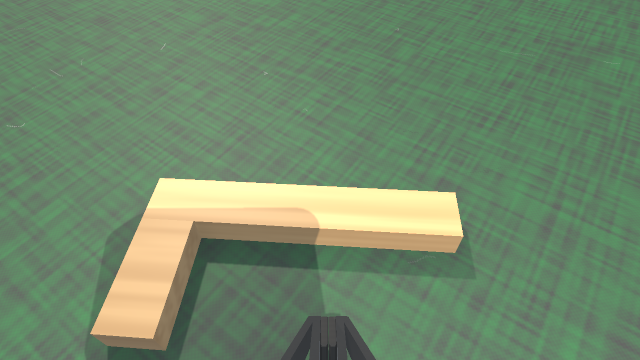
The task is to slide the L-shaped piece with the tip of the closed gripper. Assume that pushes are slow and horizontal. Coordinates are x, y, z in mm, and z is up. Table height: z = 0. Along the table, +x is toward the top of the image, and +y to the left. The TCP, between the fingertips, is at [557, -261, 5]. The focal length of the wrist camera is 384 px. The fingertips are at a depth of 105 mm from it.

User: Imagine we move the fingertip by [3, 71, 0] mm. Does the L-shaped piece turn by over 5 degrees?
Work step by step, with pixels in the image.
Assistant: The push goes from [328, 324] to [75, 314].
In the image, it goes mostly left.
The center of mass is at [266, 229].
The push's line passes below the center of mass.
Pushing left, below the center of mass, turns it clockwise.
Answer: Yes.

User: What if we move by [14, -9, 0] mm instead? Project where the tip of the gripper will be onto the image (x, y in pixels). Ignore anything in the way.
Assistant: [359, 276]

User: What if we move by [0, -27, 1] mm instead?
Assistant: [428, 324]

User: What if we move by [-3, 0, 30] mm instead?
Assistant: [328, 290]
